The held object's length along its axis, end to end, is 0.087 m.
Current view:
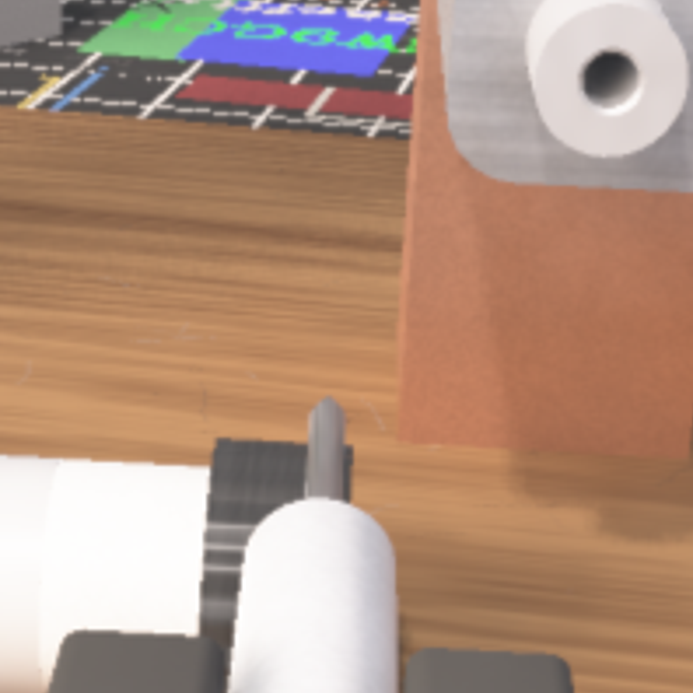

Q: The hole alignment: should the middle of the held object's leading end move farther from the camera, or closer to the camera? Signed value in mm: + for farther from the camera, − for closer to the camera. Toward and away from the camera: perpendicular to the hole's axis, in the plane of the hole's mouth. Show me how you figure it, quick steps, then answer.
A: Tip at [329, 398], hole at [610, 81]
Gap along the axis ≈ 6.3 mm
Pushed straight in, it lands at [330, 371]
Its miss has a component of 255.0 px farther from the camera
Scale that way ≈ 11.28 px/mm
Offset = 255.0 / 11.28 = 22.6 mm
So: -22.6
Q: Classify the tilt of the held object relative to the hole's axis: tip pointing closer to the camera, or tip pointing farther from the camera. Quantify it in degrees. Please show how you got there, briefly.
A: Tip at [329, 398]
50 mm back along its center line: [313, 682]
If it were straight, that would be at [309, 682]
The difference has a component of 0.7 px farther from the camera
At about 13.42 px/mm, that's 0.7 / 13.42 = 0.1 mm
Its rear end leans asin(0.1 / 50) = 0° that way
So: 0°
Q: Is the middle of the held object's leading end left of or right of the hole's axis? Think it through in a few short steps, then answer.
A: Tip at [329, 398], hole at [610, 81]
Gap along the axis ≈ 6.3 mm
Pushed straight in, it lands at [330, 371]
Its miss has a component of 307.8 px left
Scale that way ≈ 11.75 px/mm
Offset = 307.8 / 11.75 = 26.2 mm
So: left
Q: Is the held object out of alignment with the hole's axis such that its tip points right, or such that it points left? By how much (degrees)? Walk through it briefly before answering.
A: Tip at [329, 398]
50 mm back along its center line: [313, 682]
If it were straight, that would be at [309, 682]
The difference has a component of 4.1 px right
At about 15.23 px/mm, that's 4.1 / 15.23 = 0.3 mm
Its rear end leans asin(0.3 / 50) = 0° that way
So: 0°
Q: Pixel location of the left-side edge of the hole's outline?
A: [582, 85]
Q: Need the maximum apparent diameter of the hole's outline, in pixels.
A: 59
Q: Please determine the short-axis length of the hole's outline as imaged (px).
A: 55
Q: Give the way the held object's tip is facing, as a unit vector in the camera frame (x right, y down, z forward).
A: [0.04, -0.45, 0.89]
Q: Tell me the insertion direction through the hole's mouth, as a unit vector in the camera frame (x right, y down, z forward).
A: [0.04, -0.45, 0.89]
